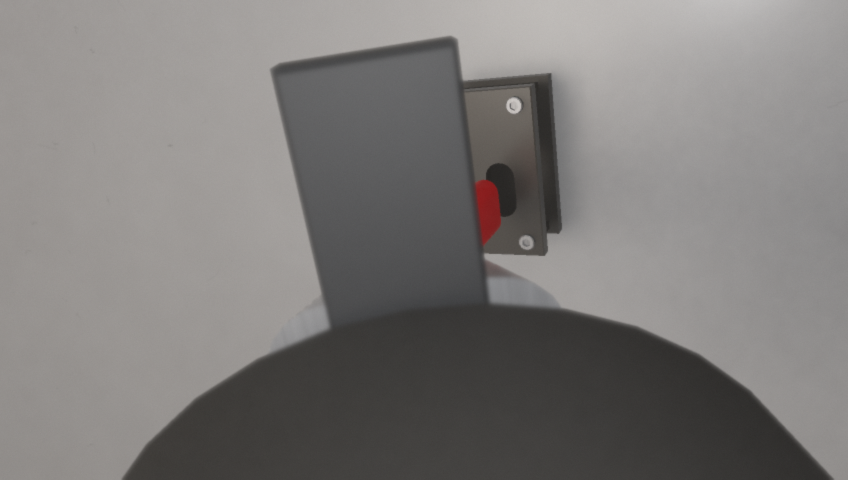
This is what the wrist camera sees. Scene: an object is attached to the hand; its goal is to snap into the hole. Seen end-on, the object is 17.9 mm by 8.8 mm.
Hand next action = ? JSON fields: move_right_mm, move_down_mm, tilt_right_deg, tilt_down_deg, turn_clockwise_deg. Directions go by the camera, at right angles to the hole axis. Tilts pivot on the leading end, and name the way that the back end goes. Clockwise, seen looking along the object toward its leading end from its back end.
{"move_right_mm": -0.1, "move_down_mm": -0.4, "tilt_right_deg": 0, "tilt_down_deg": 0, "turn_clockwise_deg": 0}
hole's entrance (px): (501, 190)
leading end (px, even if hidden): (487, 205)
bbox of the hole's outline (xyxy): [485, 163, 516, 216]
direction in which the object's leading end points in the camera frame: [0.41, -0.38, 0.83]
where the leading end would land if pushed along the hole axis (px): (501, 191)
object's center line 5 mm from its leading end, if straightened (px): (482, 210)
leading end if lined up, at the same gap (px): (487, 204)
